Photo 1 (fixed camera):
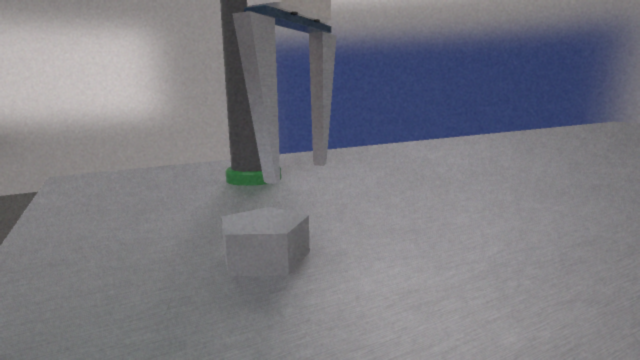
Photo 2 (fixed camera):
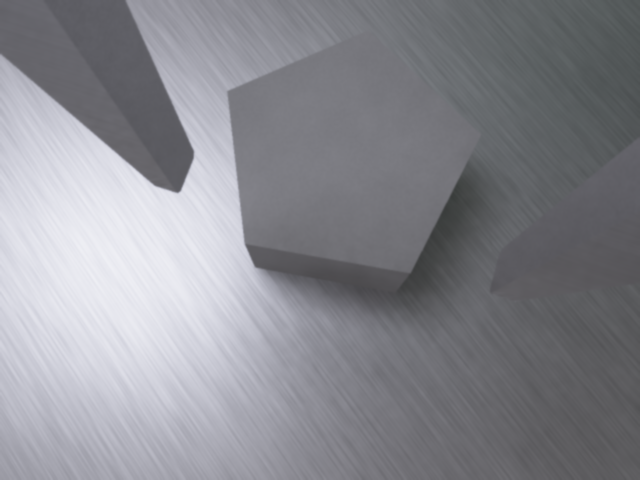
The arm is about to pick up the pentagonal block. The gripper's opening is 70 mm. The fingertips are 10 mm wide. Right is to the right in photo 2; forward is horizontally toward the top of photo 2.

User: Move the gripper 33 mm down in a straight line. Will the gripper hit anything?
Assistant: No
